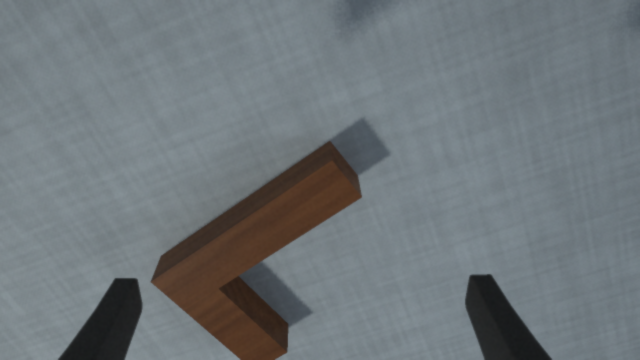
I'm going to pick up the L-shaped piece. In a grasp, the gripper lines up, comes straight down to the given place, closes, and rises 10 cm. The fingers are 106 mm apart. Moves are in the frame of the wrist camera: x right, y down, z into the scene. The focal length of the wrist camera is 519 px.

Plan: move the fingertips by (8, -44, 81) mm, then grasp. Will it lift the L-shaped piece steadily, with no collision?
No

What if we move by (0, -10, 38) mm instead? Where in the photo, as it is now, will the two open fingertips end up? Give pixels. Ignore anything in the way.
(173, 246) and (440, 244)
